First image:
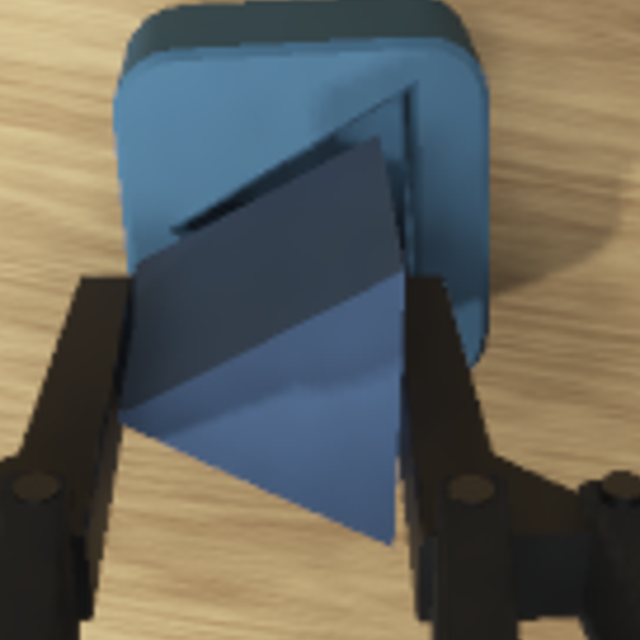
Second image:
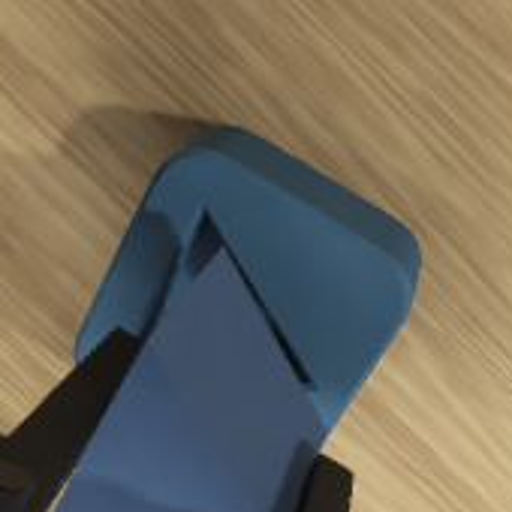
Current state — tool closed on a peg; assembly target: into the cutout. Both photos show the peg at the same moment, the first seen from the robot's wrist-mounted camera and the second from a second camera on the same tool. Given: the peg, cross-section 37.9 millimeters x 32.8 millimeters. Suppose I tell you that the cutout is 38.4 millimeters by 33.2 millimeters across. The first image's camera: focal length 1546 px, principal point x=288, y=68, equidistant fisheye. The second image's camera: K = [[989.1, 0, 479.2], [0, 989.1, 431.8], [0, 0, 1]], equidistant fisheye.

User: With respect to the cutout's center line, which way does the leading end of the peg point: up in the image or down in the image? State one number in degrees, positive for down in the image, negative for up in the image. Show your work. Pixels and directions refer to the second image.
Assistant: Leading end at x=223, y=364
30 mm back along its center line: x=173, y=449
If it were straight, that would be at x=173, y=449
The difference has a component of 0.0 px up in the image
At about 5.91 px/mm, that's 0.0 / 5.91 = 0.0 mm
Its rear end leans asin(0.0 / 30) = 0° that way
Final answer: 0

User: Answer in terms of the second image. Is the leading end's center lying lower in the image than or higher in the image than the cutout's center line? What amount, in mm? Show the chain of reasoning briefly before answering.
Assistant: Leading end at x=223, y=364, cutout at x=208, y=326
Gap along the axis ≈ 10.6 mm
Pushed straight in, it lands at x=238, y=340
Its miss has a component of 13.5 px down in the image
Scale that way ≈ 5.01 px/mm
Offset = 13.5 / 5.01 = 2.7 mm
Final answer: Lower, 2.7 mm

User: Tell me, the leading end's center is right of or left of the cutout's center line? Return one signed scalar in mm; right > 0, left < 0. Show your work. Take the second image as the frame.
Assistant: Leading end at x=223, y=364, cutout at x=208, y=326
Gap along the axis ≈ 10.6 mm
Pushed straight in, it lands at x=238, y=340
Its miss has a component of 28.5 px right
Scale that way ≈ 5.15 px/mm
Offset = 28.5 / 5.15 = 5.5 mm
Final answer: +5.5

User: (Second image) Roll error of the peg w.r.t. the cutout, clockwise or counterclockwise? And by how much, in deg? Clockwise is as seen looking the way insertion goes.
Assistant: Clockwise, 3°
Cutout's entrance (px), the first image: x=336, y=221
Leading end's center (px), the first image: x=295, y=263
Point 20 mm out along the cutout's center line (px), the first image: x=343, y=288
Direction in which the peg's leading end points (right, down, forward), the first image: [-0.02, -0.34, 0.94]
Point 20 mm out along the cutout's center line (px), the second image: x=176, y=373
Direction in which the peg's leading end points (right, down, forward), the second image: [0.03, -0.48, 0.88]
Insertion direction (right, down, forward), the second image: [0.03, -0.48, 0.88]
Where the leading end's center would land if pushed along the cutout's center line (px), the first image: x=293, y=229

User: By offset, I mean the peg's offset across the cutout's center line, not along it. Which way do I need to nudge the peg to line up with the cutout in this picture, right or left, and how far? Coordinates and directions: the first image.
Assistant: Right, 6.1 mm

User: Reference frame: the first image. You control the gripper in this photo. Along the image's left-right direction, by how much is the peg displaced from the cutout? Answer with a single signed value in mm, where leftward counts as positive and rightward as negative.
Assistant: +6.1 mm
